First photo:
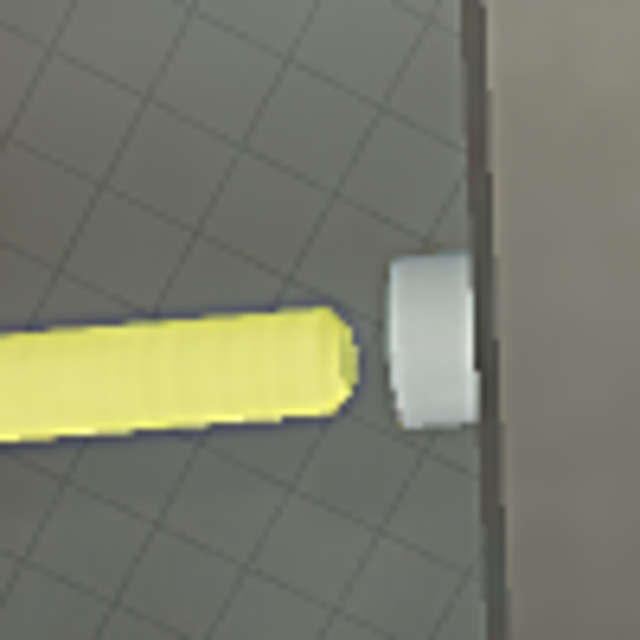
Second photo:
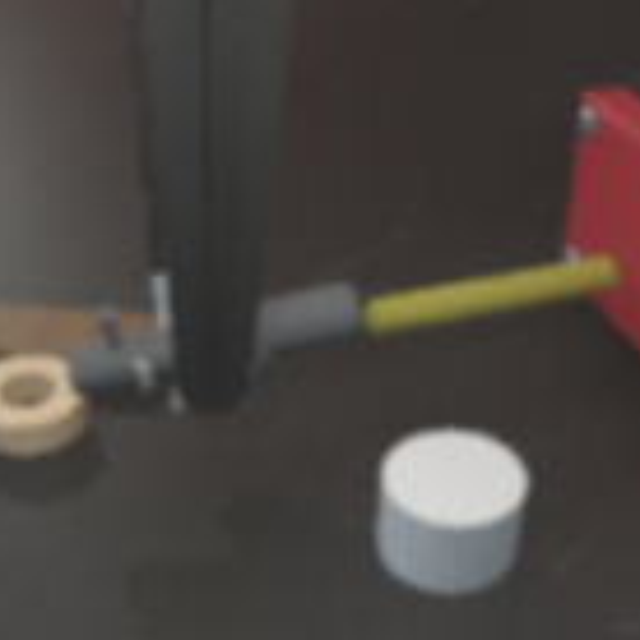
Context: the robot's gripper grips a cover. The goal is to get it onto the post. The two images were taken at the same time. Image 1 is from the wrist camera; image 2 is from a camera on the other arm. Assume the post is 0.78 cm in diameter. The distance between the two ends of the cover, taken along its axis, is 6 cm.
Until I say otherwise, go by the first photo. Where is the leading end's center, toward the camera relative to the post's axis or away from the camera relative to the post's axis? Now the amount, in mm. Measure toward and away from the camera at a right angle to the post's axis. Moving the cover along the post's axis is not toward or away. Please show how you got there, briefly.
The first photo: leading end at (398, 342), post at (347, 358)
The second photo: leading end at (351, 310), post at (368, 319)
Let g be the gap along the axis, d the offset away from the first photo's camera, and s the offset downward in the first photo
s ≈ -0.8 mm
In the first photo it looks 3.7 mm out along the axis: 0.97 g + 0.23 d = 3.7
In the second photo it looks -2.5 mm across the axis (down is positive): 0.53 d - 0.85 s = -2.5
Solving: g = 5.2 mm, d = -6.0 mm
So: 6.0 mm toward

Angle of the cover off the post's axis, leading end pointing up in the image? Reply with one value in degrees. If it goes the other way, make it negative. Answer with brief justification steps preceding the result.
Leading end at (398, 342)
10 mm back along its center line: (538, 331)
If it were straight, that would be at (537, 331)
The difference has a component of 0.4 px down in the image
At about 13.94 px/mm, that's 0.4 / 13.94 = 0.0 mm
Its back end leans asin(0.0 / 10) = 0° that way
So: 0

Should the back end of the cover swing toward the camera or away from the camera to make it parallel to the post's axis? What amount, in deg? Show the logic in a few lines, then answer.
If it were straight, the cover would be seen about 78° from end-on
It's seen about 82° from end-on
Its back end leans 82 - 78 = 4° away from the camera, so its leading end points toward the camera
So: 4 deg toward
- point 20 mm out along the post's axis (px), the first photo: (612, 336)
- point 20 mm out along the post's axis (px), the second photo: (280, 336)
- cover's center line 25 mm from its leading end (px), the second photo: (236, 336)
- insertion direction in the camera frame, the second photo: [0.97, -0.17, 0.19]
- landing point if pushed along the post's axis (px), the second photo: (374, 306)
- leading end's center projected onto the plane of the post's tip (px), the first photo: (326, 348)
